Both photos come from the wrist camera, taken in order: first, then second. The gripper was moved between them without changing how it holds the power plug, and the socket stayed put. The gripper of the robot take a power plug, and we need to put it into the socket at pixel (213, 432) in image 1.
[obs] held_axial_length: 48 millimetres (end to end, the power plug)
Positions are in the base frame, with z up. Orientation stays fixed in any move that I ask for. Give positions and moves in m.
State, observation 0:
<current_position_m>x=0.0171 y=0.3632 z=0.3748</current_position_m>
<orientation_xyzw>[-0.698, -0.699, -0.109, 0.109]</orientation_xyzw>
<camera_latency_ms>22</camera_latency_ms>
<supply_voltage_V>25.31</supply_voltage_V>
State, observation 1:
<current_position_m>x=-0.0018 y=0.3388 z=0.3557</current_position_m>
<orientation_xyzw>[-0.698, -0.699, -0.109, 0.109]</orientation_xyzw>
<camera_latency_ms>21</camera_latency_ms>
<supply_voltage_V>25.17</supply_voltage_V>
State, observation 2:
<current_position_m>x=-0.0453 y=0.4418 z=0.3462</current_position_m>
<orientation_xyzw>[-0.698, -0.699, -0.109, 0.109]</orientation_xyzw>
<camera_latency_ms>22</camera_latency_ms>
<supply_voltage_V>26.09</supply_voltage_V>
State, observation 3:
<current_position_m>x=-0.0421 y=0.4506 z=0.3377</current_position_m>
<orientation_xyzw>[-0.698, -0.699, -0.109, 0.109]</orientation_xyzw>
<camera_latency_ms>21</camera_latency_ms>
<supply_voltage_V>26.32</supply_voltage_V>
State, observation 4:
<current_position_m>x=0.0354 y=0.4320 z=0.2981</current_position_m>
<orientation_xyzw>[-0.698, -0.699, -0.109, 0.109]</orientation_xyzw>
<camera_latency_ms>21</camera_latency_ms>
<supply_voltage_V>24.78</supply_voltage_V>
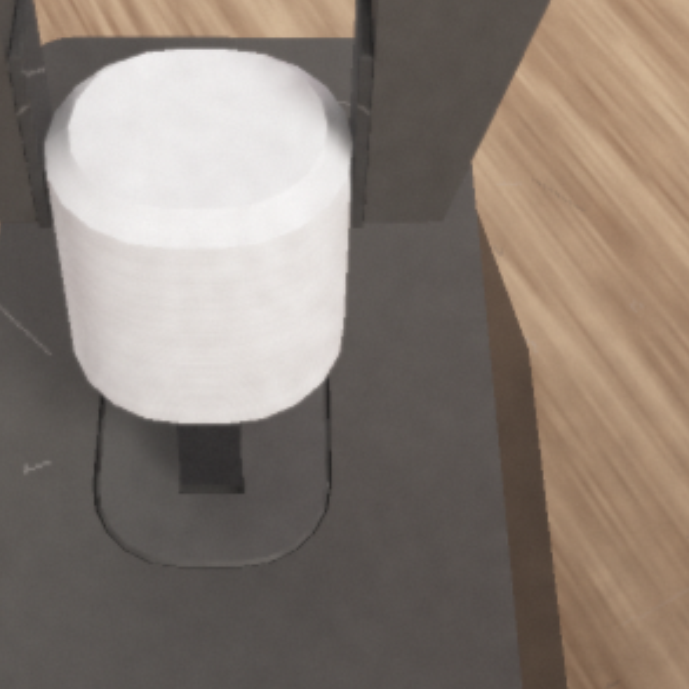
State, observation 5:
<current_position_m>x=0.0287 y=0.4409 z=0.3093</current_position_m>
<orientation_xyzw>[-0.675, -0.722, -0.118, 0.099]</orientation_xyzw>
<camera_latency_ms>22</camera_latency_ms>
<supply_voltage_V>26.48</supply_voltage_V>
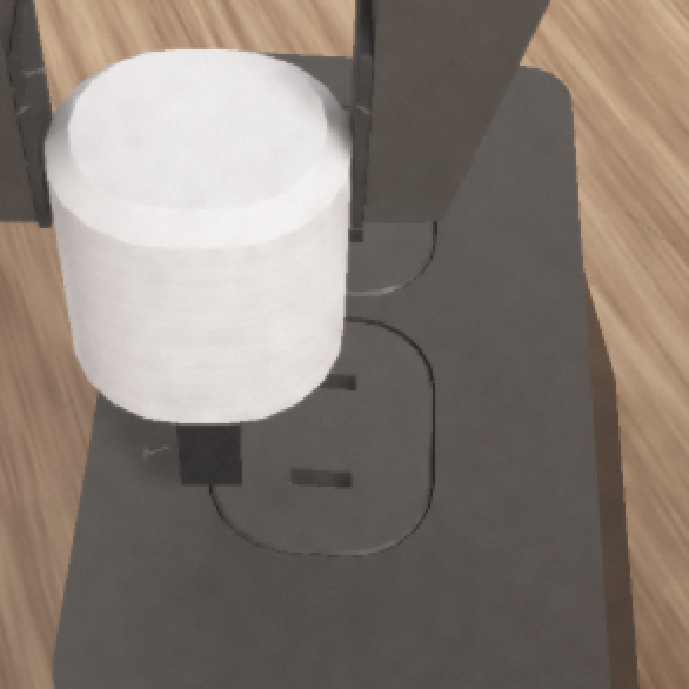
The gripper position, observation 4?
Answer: x=0.0354 y=0.4320 z=0.2981
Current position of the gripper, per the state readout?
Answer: x=0.0287 y=0.4409 z=0.3093
